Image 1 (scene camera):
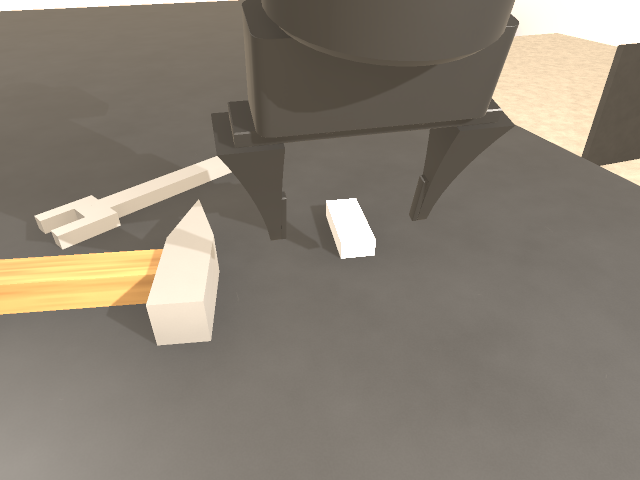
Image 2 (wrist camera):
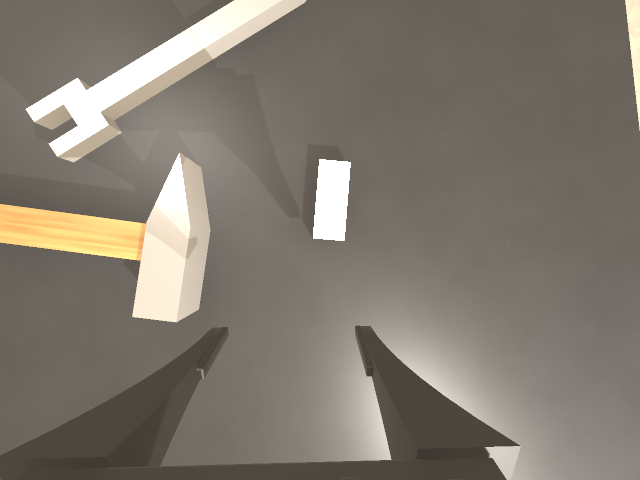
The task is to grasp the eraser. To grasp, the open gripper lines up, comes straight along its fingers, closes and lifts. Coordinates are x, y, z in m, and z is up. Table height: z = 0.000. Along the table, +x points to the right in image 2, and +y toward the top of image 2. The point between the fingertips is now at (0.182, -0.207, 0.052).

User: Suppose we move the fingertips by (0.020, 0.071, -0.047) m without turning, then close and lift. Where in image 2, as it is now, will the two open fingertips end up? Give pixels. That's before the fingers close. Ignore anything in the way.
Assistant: (285, 200) and (370, 201)

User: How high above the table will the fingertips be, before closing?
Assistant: 0.005 m

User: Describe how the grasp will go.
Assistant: It's held firmly, and lifts cleanly.

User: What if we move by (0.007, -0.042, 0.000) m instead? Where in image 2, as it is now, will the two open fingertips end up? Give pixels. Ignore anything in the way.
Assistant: (243, 419) and (370, 417)

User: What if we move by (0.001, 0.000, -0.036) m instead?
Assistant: (251, 308) and (345, 307)
